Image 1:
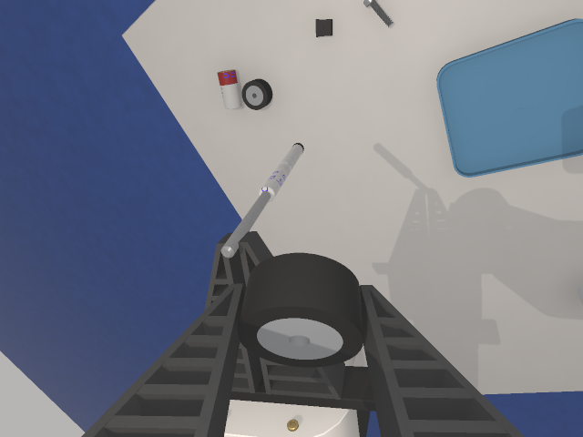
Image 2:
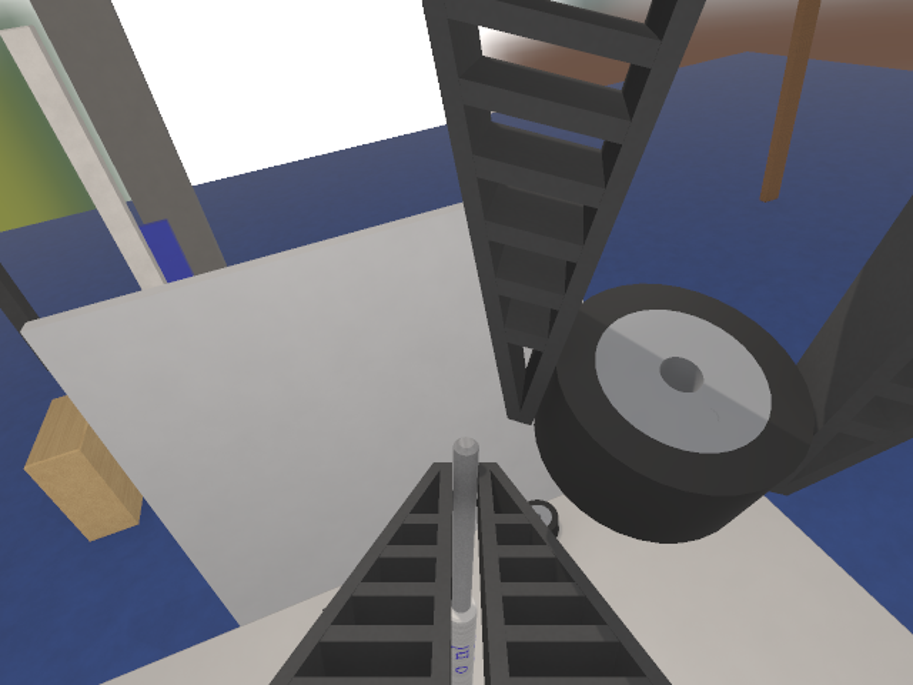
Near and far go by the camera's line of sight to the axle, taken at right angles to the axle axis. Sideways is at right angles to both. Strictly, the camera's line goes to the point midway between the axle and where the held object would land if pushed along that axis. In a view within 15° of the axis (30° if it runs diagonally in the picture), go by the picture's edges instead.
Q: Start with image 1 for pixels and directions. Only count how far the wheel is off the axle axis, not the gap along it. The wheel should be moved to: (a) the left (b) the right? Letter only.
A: a
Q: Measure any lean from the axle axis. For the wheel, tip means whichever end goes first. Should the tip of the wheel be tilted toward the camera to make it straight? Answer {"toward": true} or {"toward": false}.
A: {"toward": false}
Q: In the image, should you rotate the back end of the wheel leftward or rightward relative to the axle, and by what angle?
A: Leftward, 12°
